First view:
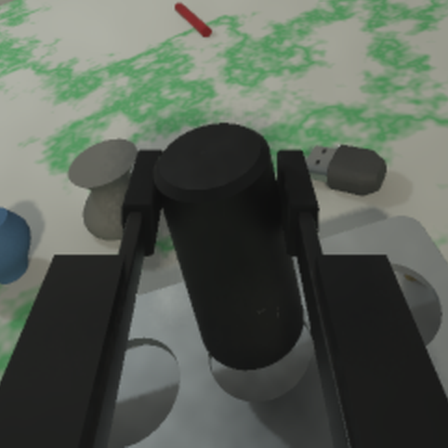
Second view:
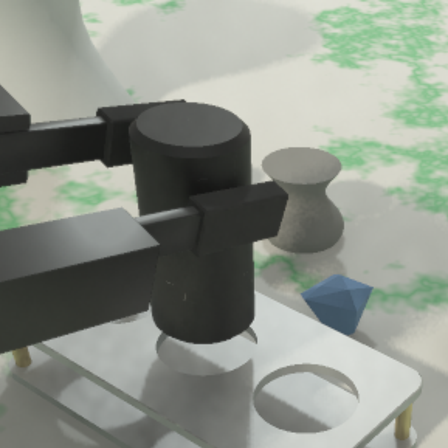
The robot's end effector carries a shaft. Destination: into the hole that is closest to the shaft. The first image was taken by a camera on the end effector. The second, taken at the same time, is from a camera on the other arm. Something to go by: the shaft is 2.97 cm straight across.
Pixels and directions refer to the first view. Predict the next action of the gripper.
It's lined up and straight, so guide it straight in.
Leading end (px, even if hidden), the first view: [253, 323]
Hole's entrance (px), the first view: [259, 346]
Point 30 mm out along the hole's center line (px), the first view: [237, 272]
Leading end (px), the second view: [204, 318]
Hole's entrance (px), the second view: [207, 343]
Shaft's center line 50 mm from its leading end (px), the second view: [192, 157]
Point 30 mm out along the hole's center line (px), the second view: [196, 258]
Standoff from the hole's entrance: 9.5 mm
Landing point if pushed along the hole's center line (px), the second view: [207, 343]
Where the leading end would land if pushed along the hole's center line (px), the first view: [259, 346]
